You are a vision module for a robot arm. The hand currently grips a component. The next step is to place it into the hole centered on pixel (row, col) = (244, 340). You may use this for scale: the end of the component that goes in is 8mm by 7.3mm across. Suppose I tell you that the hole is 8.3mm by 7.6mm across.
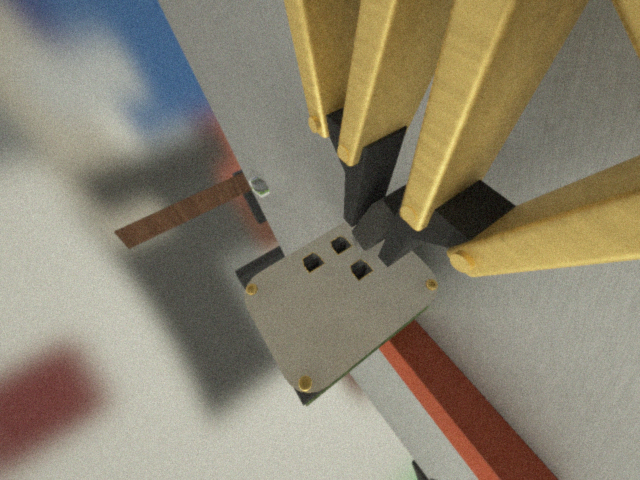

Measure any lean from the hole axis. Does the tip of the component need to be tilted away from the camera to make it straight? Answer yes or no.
no
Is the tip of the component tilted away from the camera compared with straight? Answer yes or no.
yes
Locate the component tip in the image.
(361, 241)
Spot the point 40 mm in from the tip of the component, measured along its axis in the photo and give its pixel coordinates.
(400, 204)
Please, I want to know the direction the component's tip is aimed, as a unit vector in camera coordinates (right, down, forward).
[-0.14, 0.30, 0.94]
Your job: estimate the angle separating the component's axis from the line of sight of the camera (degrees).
25°
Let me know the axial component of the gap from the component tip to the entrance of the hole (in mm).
5 mm
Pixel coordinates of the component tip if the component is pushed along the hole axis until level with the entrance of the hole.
(360, 246)
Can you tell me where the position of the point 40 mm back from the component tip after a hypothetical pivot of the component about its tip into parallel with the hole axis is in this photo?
(379, 181)
